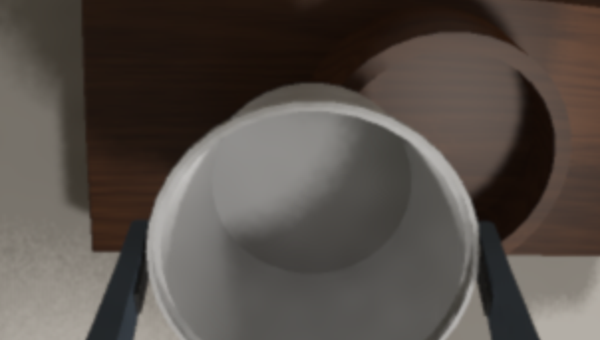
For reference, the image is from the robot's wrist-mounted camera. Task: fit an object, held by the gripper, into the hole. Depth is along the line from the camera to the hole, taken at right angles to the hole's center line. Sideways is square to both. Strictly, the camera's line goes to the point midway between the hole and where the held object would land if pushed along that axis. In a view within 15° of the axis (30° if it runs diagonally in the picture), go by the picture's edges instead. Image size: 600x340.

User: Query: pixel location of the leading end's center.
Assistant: [311, 183]
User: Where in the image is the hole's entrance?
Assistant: [444, 164]
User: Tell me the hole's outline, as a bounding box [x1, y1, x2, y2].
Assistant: [326, 50, 555, 265]
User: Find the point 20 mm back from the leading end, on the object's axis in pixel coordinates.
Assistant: [312, 217]
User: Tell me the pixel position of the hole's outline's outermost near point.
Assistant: [403, 61]
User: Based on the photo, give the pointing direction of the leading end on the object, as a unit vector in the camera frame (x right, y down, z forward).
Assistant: [0.04, -0.47, 0.88]
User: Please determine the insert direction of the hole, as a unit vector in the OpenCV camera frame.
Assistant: [-0.08, -0.54, 0.84]
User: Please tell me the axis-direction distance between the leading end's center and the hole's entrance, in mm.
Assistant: 3.9
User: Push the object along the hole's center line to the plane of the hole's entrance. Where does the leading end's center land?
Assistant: [309, 176]
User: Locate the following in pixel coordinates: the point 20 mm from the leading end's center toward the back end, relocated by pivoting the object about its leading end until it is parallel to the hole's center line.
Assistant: [323, 224]
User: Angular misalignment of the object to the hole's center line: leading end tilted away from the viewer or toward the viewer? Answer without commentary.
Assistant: away
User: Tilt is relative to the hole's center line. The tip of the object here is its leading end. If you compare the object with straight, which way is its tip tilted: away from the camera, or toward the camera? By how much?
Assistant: Away from the camera, 7.5 degrees
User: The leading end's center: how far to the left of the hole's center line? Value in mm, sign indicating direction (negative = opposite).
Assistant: 32.3
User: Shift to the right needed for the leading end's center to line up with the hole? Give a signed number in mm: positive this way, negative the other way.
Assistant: 32.3
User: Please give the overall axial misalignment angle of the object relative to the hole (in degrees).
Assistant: 8.5
